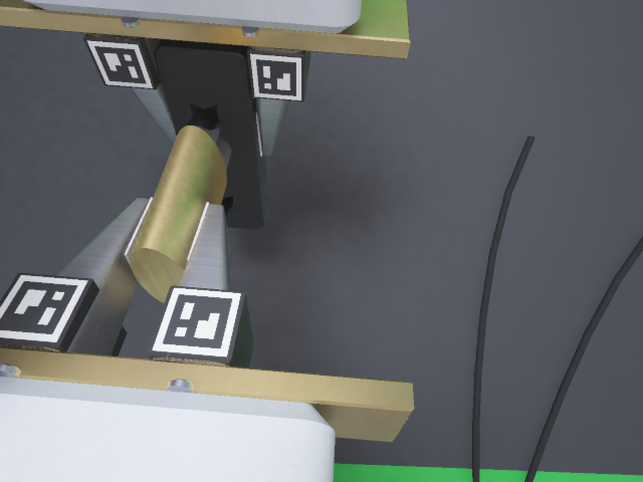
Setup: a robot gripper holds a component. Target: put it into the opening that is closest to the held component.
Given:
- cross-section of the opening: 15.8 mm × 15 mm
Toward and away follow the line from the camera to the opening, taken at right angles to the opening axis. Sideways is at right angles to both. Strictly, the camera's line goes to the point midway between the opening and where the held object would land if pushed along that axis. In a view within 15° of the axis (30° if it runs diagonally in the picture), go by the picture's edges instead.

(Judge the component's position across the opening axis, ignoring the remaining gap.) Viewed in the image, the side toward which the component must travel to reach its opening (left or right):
Left
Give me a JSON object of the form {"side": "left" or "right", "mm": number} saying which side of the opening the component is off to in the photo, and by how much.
{"side": "right", "mm": 3.6}
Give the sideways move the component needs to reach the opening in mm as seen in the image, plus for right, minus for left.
-3.6 mm
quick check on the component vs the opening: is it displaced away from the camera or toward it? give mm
away from the camera, 1.5 mm
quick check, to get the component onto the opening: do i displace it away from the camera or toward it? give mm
toward the camera, 1.5 mm
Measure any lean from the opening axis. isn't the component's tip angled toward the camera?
yes
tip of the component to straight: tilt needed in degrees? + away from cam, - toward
+4°
